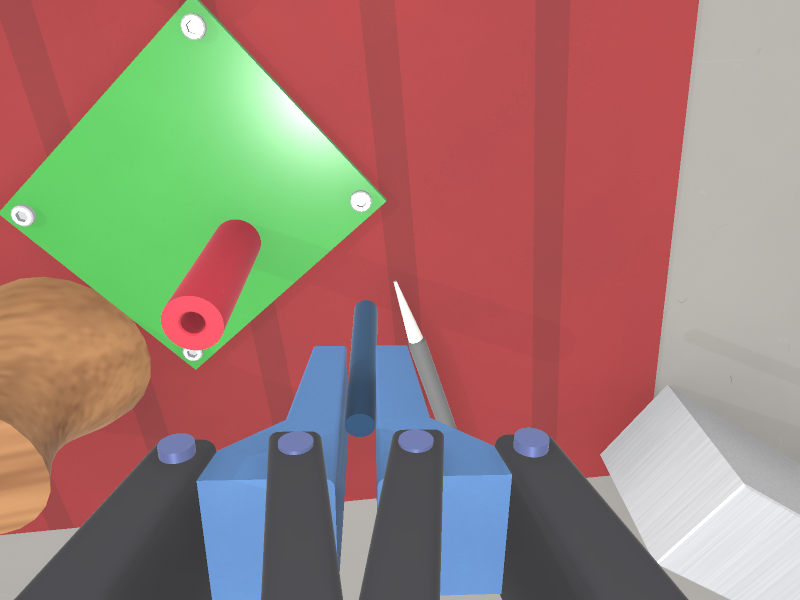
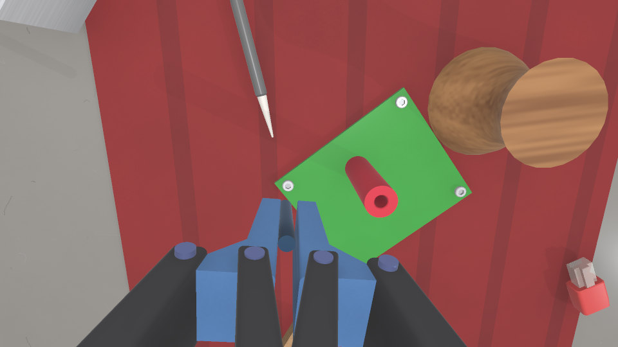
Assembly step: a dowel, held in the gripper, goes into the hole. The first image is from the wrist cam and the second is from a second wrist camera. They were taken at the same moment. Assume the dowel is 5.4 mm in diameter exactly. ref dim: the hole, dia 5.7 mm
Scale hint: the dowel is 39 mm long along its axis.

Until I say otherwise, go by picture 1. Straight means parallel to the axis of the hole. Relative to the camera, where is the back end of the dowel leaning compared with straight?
Away from the camera
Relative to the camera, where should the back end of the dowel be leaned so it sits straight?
Toward the camera
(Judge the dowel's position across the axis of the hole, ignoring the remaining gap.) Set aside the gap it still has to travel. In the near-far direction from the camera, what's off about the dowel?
It's too near the camera.
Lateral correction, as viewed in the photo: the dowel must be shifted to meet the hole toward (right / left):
Left
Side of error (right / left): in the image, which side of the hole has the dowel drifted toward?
Right
